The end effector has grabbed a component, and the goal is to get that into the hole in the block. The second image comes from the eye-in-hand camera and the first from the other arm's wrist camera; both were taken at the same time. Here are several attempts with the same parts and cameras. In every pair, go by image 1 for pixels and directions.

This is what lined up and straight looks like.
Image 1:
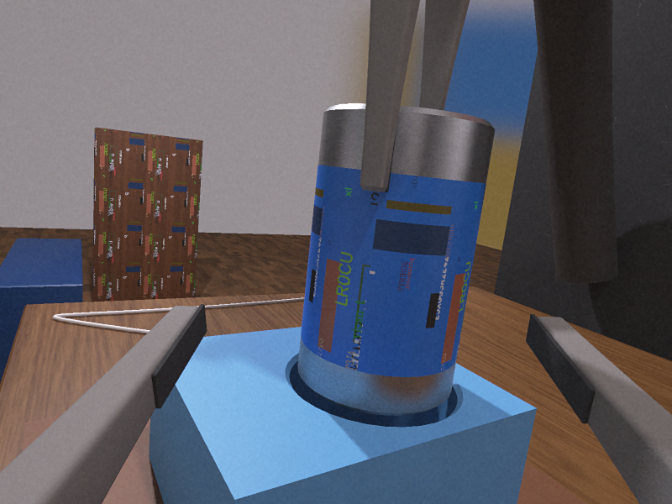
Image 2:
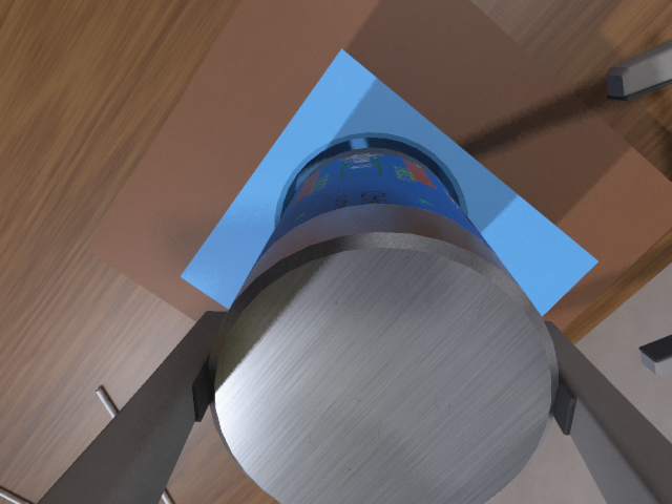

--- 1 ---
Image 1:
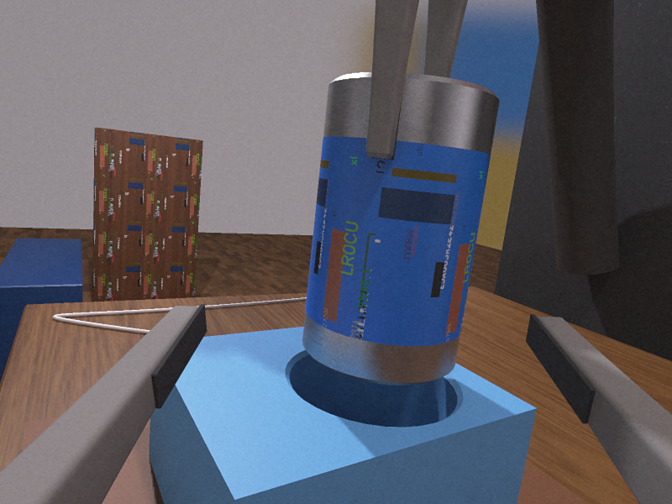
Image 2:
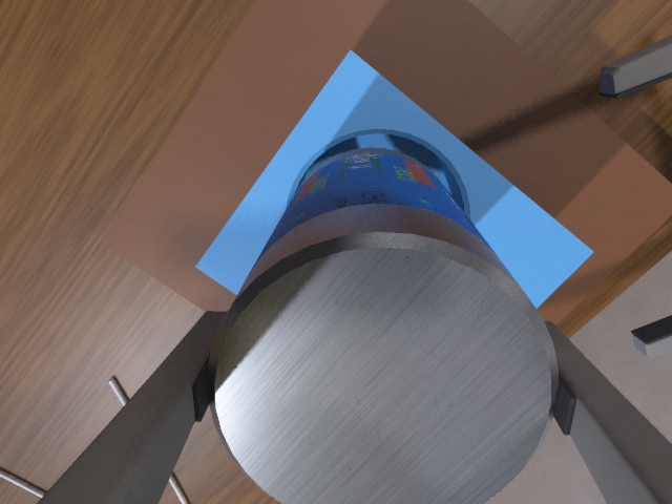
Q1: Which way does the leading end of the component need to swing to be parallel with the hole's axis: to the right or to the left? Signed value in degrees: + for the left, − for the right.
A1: 0
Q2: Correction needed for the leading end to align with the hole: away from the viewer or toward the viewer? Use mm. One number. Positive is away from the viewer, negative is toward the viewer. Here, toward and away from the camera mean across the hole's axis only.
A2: -2.8
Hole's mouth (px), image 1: x=373, y=377
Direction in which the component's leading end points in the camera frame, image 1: [-0.11, 0.98, 0.18]

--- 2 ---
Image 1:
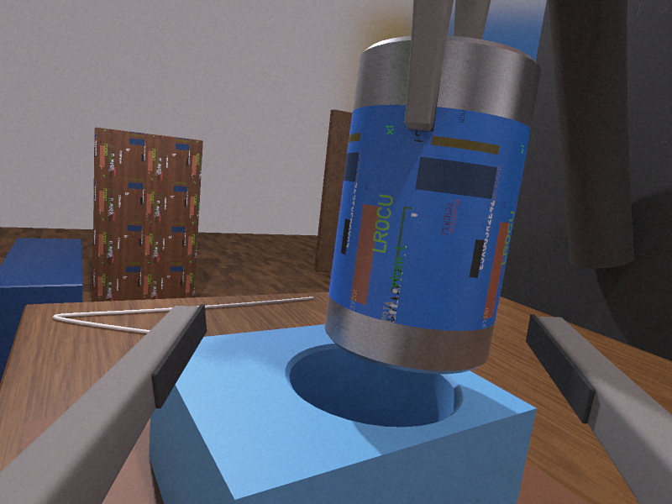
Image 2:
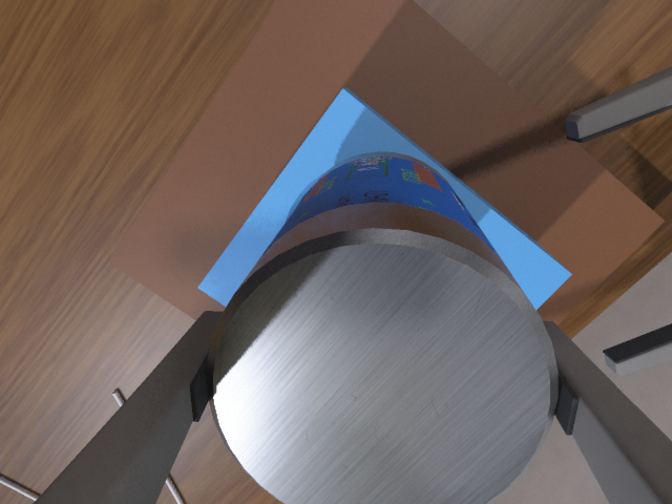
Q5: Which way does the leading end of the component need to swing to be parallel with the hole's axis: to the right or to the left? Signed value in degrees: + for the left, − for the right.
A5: -1
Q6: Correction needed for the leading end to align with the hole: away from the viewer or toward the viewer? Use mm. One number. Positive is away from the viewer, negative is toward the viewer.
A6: 6.5
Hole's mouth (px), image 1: x=373, y=377
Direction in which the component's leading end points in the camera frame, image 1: [-0.13, 0.98, 0.14]
